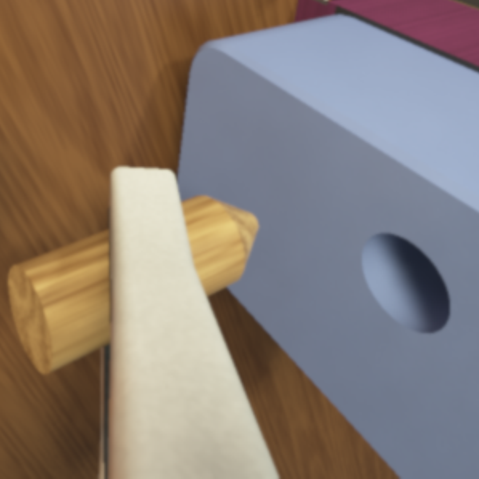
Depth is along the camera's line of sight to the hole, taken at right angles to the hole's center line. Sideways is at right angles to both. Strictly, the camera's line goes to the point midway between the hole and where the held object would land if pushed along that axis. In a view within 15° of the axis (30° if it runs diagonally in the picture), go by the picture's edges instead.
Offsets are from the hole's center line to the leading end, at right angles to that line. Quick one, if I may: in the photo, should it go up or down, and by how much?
Down, 17.1 mm
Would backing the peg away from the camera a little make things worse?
Yes
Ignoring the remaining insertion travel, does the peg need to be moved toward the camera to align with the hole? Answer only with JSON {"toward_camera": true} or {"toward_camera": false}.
{"toward_camera": true}
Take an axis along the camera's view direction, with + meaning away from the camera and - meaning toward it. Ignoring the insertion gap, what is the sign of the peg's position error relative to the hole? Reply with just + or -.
+
